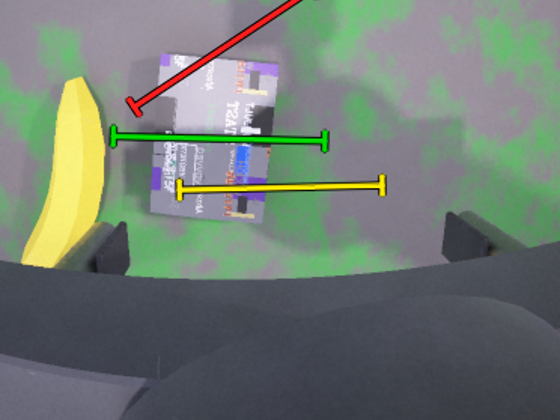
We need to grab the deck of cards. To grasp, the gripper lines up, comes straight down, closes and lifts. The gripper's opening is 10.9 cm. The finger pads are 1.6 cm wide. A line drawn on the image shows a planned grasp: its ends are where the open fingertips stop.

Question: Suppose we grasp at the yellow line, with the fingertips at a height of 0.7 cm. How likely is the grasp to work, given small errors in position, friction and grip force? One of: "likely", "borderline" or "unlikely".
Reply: unlikely
